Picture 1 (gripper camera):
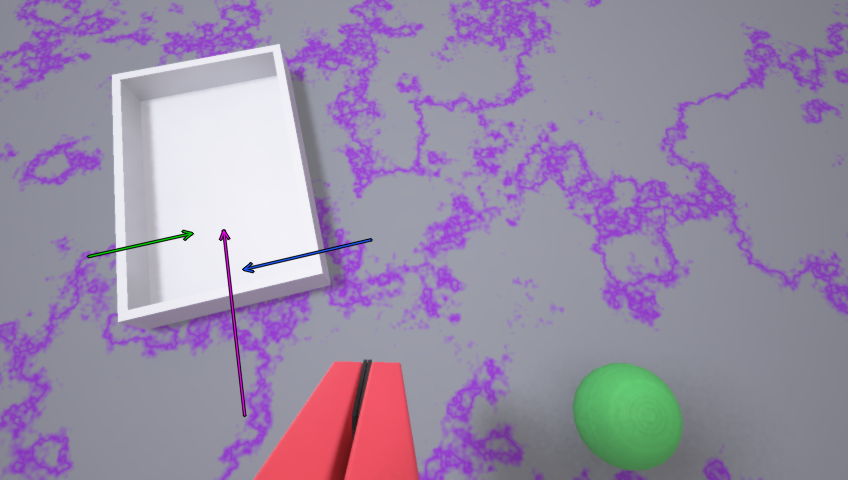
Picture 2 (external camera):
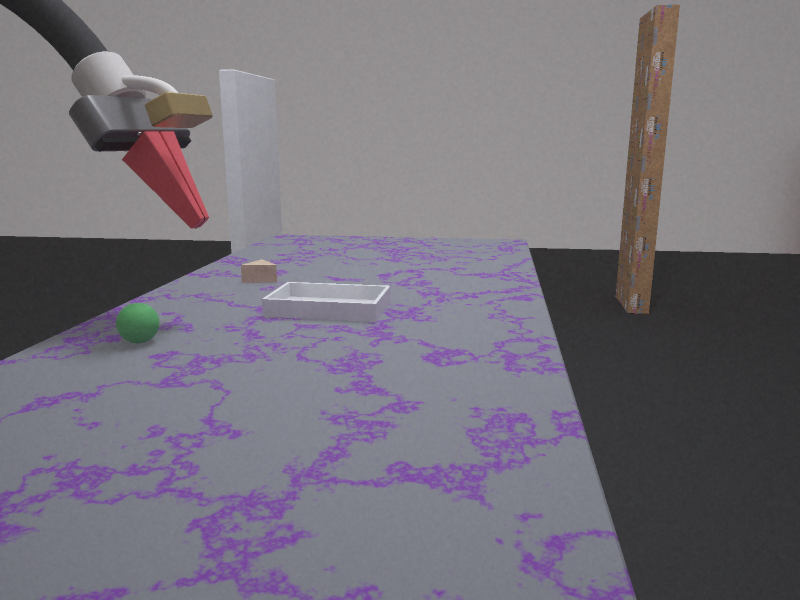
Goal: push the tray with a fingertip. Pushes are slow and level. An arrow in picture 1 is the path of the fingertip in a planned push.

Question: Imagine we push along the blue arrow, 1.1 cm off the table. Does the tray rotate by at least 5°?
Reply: Yes
